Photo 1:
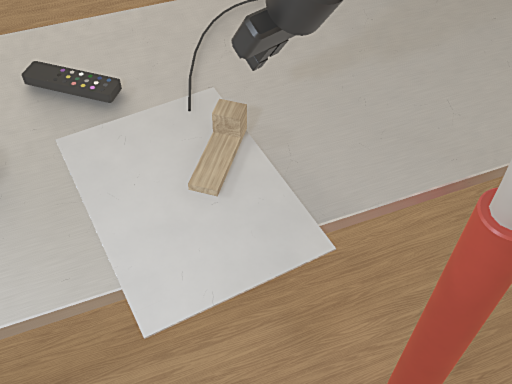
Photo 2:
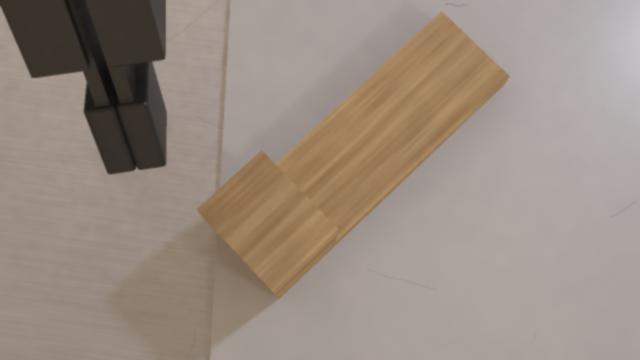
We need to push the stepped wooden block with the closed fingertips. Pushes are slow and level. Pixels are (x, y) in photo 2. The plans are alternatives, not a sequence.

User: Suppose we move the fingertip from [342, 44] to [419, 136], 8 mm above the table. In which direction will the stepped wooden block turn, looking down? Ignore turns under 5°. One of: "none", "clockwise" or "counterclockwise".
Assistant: clockwise

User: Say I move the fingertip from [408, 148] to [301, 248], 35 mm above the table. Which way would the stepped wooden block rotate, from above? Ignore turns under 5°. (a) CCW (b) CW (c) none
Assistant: b

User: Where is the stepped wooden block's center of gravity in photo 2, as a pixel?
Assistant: [325, 181]
